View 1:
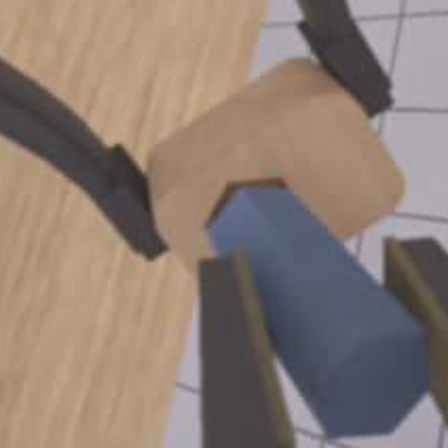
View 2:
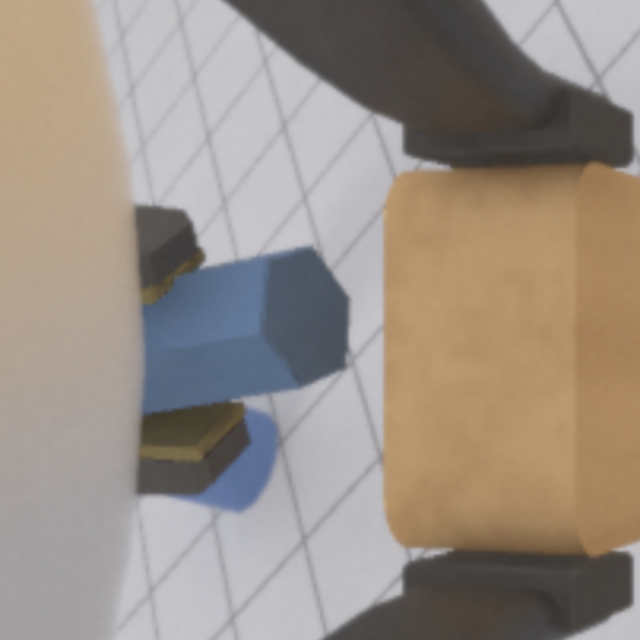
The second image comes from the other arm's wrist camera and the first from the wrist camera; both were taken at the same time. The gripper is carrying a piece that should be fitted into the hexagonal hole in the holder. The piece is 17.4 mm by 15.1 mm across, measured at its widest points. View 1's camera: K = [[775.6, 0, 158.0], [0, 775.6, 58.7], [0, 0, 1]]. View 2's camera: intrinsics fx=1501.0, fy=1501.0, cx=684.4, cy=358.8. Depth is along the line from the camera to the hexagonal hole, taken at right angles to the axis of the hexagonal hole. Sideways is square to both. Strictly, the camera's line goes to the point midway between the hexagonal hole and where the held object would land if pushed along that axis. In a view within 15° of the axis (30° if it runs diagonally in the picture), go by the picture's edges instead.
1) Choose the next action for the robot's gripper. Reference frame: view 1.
Swing the piece's rear end 9° left and 6° toward the camera, pivoting on its tip. Turn it 14° counterclockwise, as seen from its rear end. Shift the piece 1 mm right and 7 mm away from the camera. Then slide it straight in.
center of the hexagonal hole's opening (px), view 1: (256, 221)
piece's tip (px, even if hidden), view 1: (255, 230)
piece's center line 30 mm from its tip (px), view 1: (349, 351)
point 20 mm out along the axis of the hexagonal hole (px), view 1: (284, 284)
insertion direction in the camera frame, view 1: [-0.10, -0.29, 0.95]
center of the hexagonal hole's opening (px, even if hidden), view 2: (441, 311)
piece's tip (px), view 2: (309, 314)
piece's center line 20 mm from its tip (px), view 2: (177, 339)
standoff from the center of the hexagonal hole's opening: 13 mm
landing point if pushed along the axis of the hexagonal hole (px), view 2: (414, 313)
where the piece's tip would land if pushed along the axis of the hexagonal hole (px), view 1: (238, 192)

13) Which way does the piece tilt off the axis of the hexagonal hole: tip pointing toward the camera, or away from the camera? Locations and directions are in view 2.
toward

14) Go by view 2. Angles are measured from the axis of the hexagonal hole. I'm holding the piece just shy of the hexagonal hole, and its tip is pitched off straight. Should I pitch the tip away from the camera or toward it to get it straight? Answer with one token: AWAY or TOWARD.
AWAY

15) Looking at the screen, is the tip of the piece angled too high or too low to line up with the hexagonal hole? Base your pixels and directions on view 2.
Too high

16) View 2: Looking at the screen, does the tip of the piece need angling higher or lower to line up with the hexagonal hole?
Lower
